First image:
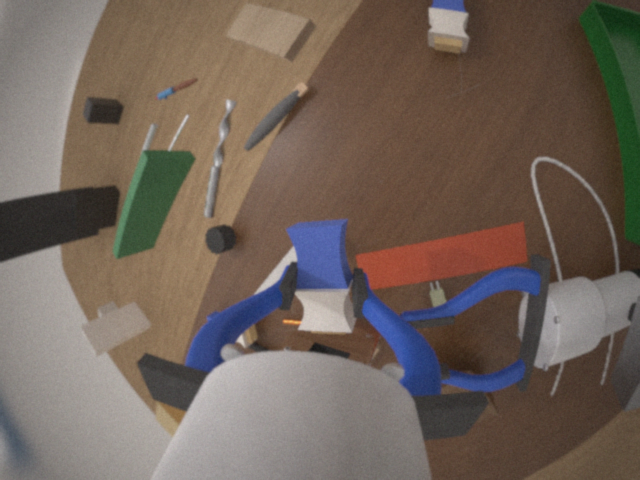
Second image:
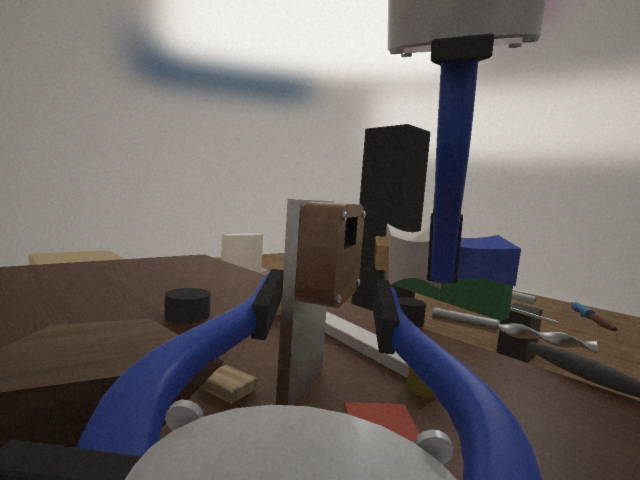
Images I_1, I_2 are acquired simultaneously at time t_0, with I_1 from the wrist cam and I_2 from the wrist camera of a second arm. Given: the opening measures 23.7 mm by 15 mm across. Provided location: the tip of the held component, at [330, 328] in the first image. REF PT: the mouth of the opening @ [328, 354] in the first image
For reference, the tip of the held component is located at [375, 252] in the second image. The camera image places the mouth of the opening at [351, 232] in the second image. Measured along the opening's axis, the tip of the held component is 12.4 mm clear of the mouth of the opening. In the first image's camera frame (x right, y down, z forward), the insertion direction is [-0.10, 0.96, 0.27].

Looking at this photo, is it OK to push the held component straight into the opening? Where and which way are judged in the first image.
Not yet. Tilt the held component's back end 13° to the right, pivoting on its tip. Turn it 7° clockwise, as seen from its back end. Shift the held component 1.0 mm to the right and 9.9 mm nearer to the camera. Then slide it straight in.
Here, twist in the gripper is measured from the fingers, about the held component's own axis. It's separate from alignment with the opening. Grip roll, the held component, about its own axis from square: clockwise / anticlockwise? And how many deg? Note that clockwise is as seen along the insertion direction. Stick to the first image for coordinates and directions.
Clockwise, 12°
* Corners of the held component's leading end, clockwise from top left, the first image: [317, 322], [348, 324], [344, 334], [312, 332]
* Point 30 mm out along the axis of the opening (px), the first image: [334, 312]
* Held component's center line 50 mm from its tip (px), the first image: [320, 248]
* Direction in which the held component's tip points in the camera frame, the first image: [0.12, 0.97, 0.21]
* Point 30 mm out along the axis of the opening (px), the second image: [412, 238]
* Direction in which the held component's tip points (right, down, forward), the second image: [-0.99, -0.05, 0.11]
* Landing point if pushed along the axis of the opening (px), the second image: [351, 249]
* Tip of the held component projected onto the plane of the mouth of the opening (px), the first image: [328, 344]
